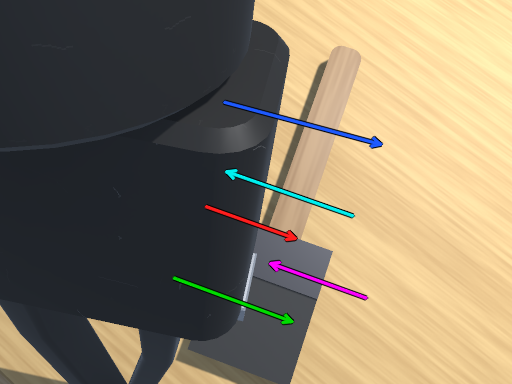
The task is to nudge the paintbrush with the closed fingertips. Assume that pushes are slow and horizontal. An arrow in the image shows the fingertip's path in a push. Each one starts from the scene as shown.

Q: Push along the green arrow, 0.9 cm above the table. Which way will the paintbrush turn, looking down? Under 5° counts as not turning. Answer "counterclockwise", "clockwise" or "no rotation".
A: counterclockwise

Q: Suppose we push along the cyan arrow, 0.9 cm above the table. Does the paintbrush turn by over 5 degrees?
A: Yes.
